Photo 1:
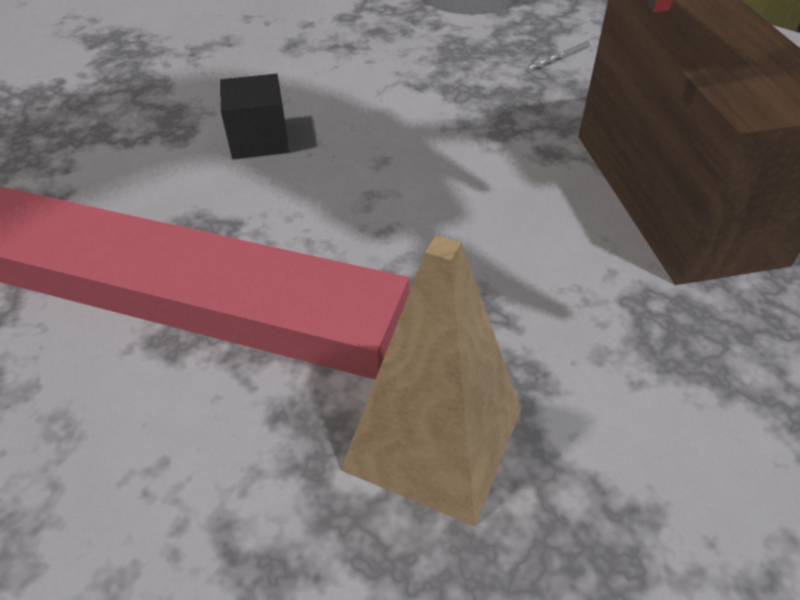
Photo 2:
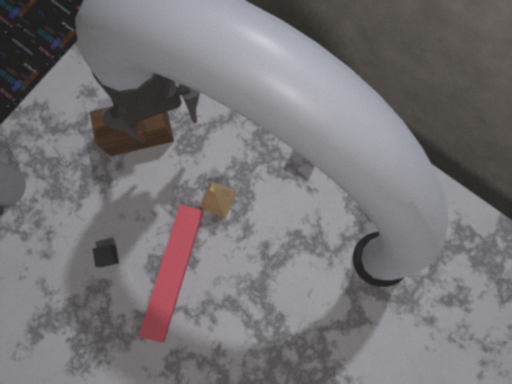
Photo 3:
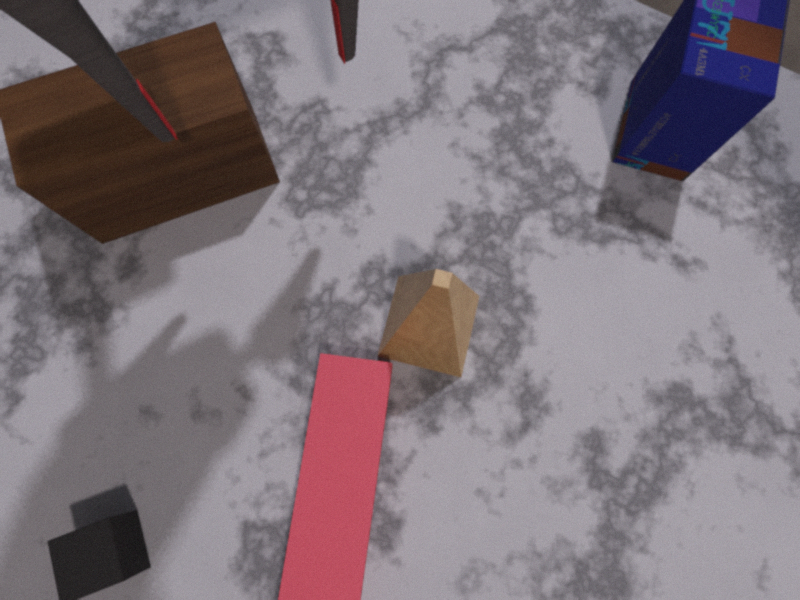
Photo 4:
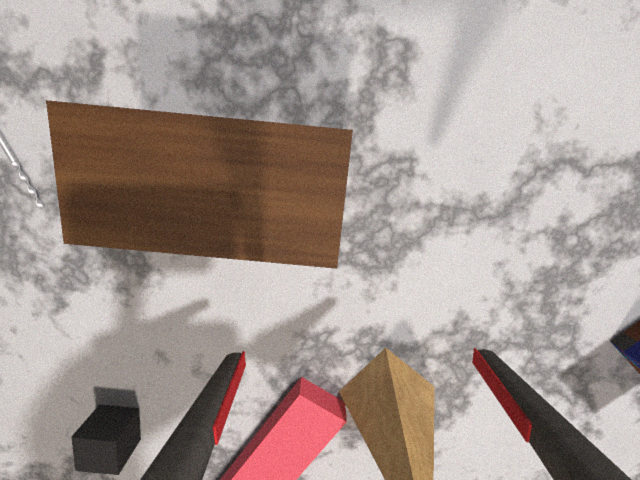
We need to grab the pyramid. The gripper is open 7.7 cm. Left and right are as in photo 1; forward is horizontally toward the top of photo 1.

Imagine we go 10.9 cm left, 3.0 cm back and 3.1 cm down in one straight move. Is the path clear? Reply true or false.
false
